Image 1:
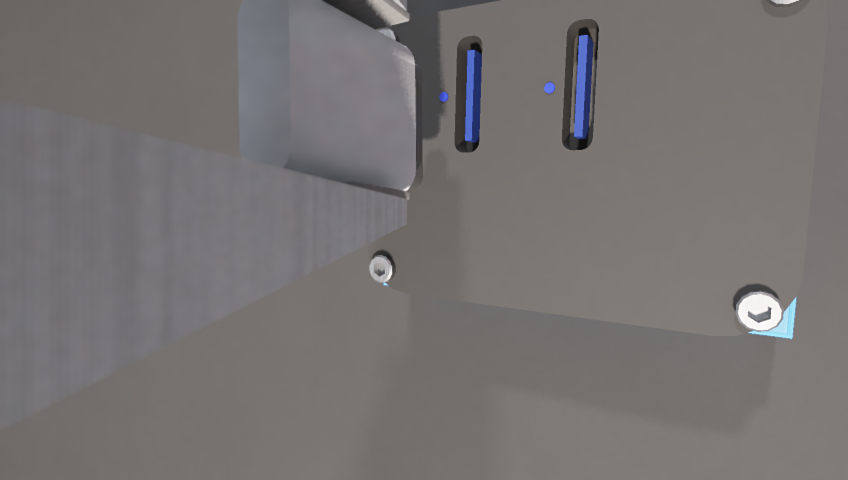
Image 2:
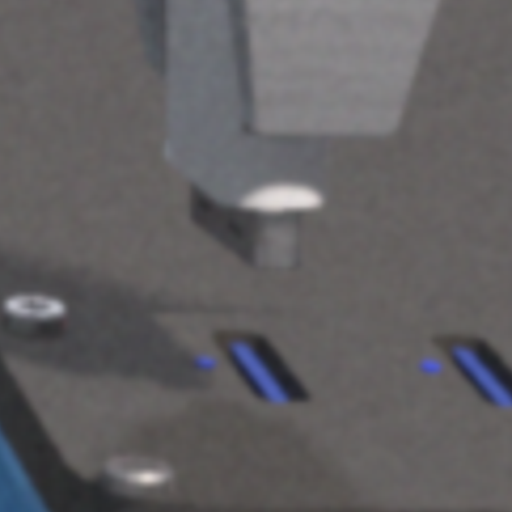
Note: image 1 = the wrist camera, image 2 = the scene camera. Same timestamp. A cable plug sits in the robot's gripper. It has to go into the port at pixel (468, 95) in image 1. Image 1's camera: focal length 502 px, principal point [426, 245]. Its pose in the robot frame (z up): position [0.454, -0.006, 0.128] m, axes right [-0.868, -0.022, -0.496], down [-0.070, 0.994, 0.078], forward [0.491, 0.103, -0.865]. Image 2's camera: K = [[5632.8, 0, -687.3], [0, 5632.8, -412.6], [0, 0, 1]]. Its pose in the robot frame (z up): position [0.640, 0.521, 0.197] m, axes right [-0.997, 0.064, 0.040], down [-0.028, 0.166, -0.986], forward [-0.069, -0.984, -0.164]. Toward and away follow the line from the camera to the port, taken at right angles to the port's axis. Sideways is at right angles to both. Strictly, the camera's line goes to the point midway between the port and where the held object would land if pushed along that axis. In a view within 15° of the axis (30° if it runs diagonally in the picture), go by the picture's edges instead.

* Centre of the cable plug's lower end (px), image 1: [411, 127]
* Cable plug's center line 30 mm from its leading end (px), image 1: [293, 90]
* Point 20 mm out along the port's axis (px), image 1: [420, 75]
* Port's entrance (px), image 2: [260, 365]
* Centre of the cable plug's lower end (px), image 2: [244, 243]
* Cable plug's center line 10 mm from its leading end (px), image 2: [245, 145]
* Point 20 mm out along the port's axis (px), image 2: [273, 176]
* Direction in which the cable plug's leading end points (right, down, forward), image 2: [0.01, 0.99, 0.12]
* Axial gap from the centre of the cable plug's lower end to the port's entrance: 15.3 mm
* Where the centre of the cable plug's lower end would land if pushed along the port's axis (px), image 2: [234, 390]
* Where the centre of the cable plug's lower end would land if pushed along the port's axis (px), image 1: [447, 135]
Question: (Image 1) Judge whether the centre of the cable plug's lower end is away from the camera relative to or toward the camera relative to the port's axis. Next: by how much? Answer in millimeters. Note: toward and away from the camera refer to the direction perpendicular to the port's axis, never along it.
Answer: Away, 1.7 mm
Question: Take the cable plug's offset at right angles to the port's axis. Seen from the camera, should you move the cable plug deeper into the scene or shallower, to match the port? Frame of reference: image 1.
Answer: Shallower
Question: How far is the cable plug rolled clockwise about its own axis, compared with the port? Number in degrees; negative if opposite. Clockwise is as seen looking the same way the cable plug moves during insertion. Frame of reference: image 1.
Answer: -4
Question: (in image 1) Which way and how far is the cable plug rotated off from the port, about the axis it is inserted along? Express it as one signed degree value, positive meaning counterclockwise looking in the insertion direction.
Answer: +4°
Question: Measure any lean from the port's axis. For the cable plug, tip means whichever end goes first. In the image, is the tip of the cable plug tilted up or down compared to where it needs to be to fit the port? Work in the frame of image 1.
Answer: down
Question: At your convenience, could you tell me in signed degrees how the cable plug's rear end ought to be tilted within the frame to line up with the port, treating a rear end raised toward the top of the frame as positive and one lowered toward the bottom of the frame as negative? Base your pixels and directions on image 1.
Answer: -2°
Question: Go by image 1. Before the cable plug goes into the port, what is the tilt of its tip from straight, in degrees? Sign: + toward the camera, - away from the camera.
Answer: +3°
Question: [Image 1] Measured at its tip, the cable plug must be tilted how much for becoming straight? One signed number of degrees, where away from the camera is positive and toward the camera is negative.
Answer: +3°
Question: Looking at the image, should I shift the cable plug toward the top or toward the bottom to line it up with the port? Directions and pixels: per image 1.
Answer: Shift it toward the top of the image.
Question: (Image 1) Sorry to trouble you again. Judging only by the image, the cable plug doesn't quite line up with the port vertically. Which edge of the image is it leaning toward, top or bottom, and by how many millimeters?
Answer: Bottom, 9.4 mm
